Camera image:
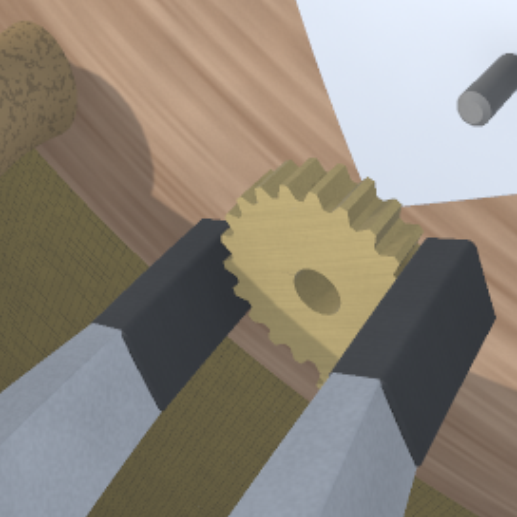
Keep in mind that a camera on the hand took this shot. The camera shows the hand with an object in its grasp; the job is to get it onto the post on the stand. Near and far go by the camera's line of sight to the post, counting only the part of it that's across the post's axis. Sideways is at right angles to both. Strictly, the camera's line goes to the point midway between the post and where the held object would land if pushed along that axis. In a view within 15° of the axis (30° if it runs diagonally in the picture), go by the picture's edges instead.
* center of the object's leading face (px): [342, 261]
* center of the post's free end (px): [471, 111]
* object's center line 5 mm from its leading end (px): [328, 278]
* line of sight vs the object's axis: 47°
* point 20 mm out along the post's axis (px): [431, 154]
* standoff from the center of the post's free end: 56 mm
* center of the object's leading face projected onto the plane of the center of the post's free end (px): [472, 116]

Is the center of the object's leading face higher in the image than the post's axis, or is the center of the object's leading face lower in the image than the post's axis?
lower

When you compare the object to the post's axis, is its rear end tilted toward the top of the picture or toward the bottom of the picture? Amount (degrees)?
down, 1°

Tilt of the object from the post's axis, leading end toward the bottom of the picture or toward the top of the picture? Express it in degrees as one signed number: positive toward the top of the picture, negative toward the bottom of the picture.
1
